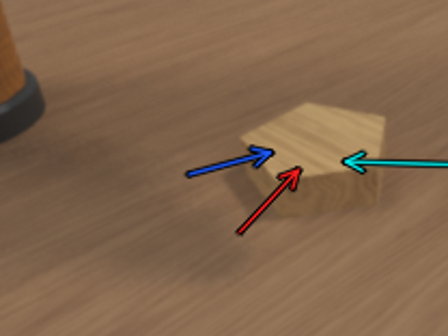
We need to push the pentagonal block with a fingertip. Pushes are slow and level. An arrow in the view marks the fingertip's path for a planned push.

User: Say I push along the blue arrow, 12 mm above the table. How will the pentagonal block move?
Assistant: It slides, and turns clockwise by about 20° (seen from above).
